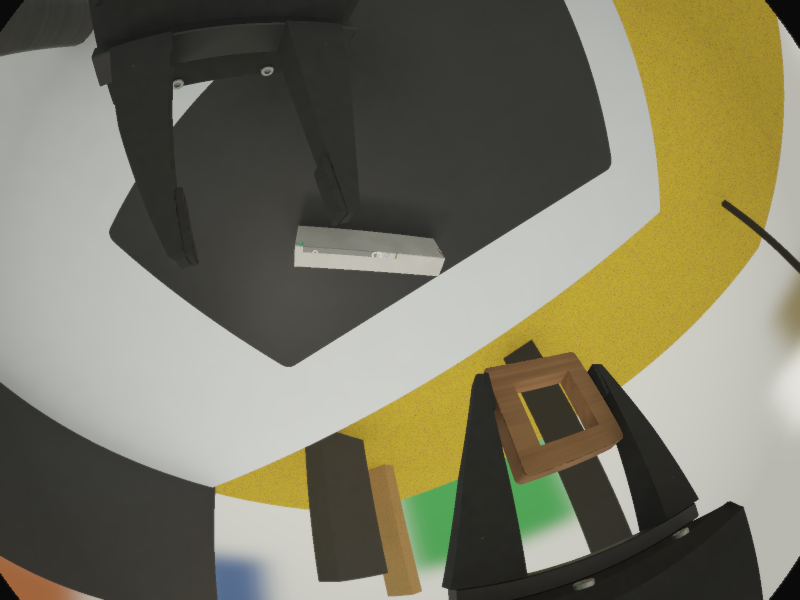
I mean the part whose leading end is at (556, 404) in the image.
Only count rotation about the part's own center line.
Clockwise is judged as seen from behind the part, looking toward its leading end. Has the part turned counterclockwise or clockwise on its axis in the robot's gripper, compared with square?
Clockwise

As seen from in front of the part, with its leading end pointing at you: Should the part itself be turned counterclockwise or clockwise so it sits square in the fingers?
Clockwise
